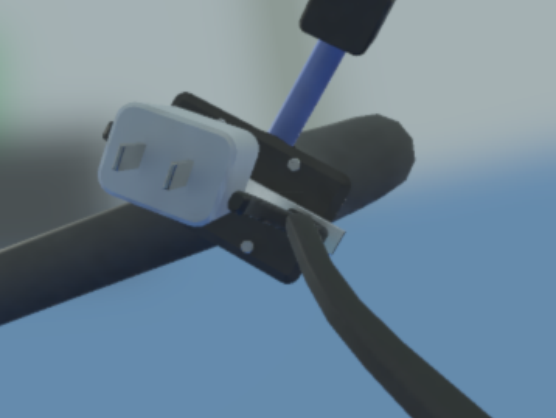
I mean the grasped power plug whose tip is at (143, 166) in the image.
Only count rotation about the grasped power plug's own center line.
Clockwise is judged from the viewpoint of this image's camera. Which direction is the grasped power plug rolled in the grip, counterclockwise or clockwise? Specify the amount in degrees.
counterclockwise, 9°
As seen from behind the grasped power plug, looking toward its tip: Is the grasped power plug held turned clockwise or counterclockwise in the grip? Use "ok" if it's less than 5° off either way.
clockwise
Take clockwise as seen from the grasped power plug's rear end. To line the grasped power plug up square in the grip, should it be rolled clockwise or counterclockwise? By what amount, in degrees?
counterclockwise, 9°
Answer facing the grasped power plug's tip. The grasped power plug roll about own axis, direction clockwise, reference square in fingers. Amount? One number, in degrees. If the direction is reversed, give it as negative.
-9
